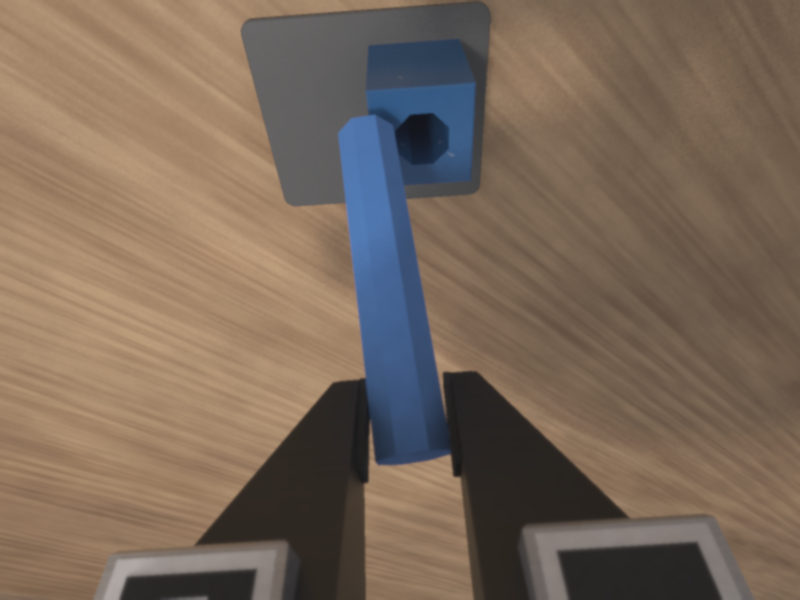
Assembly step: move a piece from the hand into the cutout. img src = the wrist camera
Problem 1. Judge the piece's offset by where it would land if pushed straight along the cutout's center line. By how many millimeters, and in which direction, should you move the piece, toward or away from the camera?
3.2 mm away from the camera
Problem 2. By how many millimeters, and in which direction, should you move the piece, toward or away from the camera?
3.2 mm away from the camera
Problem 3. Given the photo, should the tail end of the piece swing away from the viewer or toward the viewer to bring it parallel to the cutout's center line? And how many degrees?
Toward, 19.8 deg
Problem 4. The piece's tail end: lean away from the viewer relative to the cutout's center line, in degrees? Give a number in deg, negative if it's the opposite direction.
19.8
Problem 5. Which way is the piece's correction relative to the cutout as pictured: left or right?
Right
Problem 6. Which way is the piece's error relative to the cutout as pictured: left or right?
Left
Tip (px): (366, 137)
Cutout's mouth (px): (422, 140)
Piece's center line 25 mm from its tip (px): (382, 245)
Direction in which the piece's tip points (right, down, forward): [-0.14, -0.89, 0.44]
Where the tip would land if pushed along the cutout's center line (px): (367, 127)
